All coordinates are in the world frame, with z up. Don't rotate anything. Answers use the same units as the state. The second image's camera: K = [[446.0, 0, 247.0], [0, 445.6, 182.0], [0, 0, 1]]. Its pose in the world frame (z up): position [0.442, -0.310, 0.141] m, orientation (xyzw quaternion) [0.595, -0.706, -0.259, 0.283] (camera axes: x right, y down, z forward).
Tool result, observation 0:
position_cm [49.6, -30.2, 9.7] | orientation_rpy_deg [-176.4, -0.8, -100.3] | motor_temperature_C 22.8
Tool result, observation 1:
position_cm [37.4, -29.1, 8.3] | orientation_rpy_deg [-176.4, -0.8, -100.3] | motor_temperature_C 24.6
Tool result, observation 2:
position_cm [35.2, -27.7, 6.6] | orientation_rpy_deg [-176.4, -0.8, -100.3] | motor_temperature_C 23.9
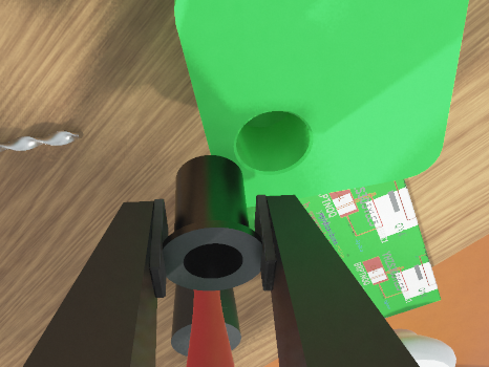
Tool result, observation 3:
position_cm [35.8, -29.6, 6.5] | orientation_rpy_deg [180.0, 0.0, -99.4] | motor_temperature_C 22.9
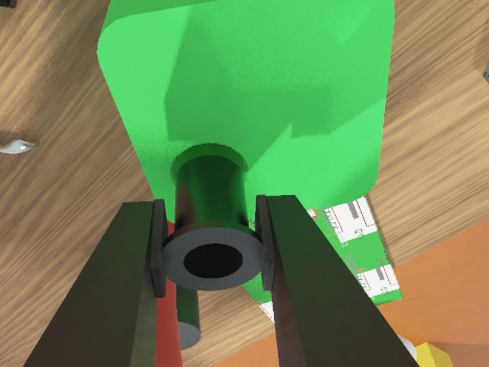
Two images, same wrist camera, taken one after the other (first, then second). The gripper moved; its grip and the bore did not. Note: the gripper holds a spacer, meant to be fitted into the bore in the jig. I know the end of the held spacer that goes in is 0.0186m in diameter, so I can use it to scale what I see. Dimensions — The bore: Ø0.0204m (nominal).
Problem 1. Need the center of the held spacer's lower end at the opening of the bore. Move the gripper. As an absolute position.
[35.8, -29.6, 6.2]

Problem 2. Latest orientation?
[180.0, 0.0, -99.4]

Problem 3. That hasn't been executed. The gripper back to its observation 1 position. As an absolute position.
[37.4, -29.1, 8.3]
